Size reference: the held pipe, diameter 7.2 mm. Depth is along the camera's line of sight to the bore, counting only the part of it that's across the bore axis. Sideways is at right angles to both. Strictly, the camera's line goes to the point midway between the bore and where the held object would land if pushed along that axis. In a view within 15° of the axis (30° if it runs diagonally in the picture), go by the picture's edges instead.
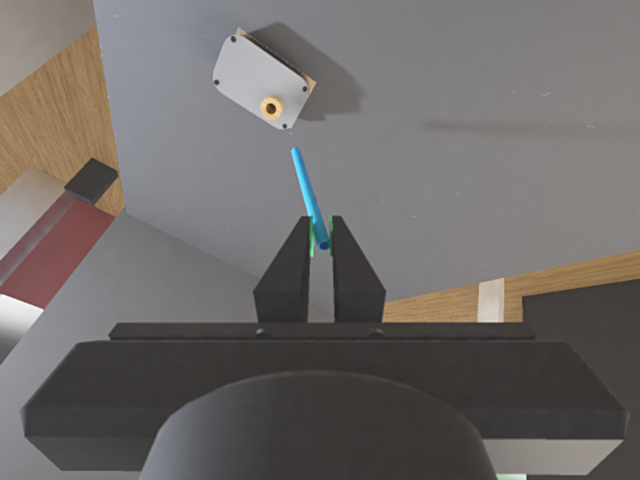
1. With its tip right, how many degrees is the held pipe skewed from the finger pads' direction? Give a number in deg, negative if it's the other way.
-11
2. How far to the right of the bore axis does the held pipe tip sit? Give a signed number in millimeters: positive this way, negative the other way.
33.6
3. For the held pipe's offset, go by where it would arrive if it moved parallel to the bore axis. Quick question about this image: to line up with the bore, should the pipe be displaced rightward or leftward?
It should be displaced leftward.
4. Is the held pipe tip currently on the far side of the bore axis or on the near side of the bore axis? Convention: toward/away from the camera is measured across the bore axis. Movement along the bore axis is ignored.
far side
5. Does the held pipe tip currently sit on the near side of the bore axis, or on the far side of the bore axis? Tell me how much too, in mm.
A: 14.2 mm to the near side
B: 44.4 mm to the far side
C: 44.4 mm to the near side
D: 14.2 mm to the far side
D
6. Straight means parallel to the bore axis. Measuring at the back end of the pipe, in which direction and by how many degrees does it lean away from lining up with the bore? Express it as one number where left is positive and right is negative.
-13°
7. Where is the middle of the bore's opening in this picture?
(271, 108)
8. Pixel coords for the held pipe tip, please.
(295, 151)
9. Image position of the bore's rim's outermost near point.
(273, 103)
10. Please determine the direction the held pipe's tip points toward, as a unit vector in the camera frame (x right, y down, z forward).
[-0.18, -0.63, 0.76]
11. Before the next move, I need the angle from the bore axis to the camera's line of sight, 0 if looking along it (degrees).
15°
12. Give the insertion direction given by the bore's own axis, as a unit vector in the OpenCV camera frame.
[0.04, -0.56, 0.83]
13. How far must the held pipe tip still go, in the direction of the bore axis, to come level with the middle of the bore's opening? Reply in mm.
Unclear when looking along the axis: about 2 to 30 mm. A look from the side would help.
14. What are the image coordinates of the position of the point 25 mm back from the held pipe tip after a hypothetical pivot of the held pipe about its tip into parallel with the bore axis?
(292, 161)
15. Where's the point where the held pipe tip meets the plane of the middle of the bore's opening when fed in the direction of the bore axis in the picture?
(297, 145)
